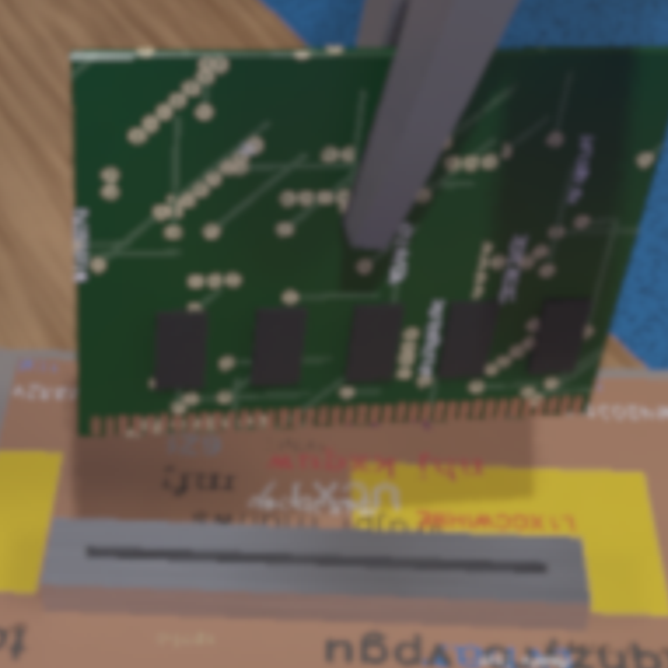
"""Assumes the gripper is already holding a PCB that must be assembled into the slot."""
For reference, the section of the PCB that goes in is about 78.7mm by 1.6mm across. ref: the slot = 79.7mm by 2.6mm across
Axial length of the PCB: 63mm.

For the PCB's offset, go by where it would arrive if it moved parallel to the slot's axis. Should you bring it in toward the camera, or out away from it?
Out away from it
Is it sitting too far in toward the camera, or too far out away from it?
Too far in toward the camera
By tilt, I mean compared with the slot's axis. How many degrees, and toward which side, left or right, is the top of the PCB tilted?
3.4 degrees, right
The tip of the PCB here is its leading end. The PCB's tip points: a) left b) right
a
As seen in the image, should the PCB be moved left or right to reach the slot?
Left
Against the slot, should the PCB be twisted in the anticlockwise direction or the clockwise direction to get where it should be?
clockwise
